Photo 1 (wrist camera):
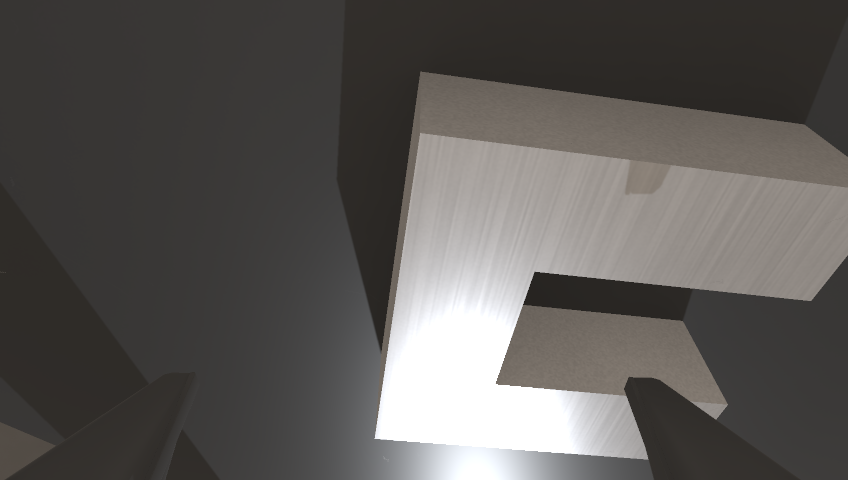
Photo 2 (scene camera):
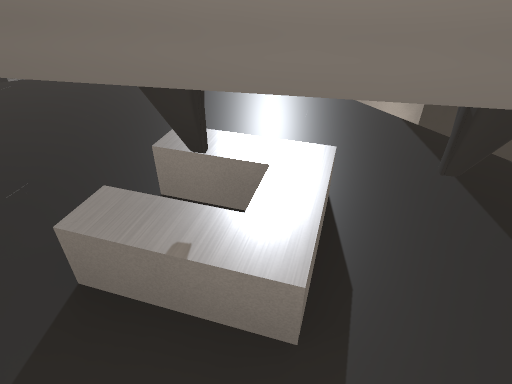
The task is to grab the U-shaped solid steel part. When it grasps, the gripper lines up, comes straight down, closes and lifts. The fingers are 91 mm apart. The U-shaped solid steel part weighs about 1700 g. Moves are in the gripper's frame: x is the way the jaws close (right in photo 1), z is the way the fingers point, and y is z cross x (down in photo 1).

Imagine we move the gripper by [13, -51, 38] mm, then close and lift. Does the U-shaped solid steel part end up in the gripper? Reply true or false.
false

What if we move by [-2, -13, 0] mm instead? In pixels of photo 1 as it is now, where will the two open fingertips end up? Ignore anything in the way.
[173, 335] and [634, 340]

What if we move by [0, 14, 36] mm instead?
[252, 304] and [574, 308]
